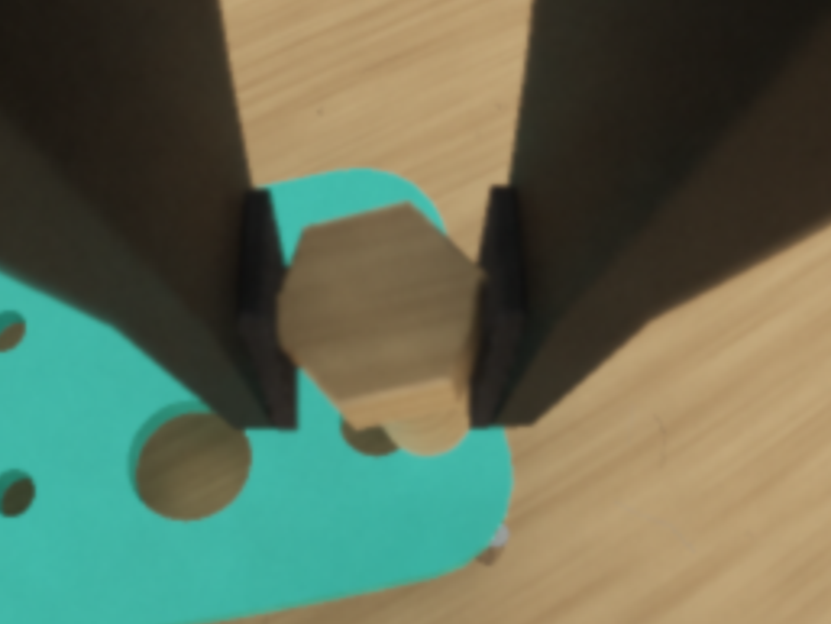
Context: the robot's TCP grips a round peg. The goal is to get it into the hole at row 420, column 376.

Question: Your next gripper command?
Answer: Tilt the round peg's top 7 degrees right and 9 degrees farther from the camera, pivoting on its tip. Shift the round peg 8.2 mm left and 11.0 mm farther from the camera. Then guide it straight in.

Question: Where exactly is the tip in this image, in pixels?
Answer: [427, 410]

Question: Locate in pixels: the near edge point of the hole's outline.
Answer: [377, 456]

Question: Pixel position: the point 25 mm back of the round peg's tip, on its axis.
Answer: [407, 368]

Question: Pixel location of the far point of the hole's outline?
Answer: [375, 385]

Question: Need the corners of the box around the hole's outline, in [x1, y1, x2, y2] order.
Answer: [338, 385, 414, 456]

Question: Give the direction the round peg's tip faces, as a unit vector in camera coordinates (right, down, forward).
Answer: [0.19, 0.29, 0.94]

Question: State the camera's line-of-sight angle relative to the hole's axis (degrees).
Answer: 21

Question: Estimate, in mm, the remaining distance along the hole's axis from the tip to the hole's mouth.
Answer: 32.0 mm

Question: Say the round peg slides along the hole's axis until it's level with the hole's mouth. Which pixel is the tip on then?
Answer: [425, 477]

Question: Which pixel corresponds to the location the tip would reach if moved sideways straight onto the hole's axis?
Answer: [368, 344]
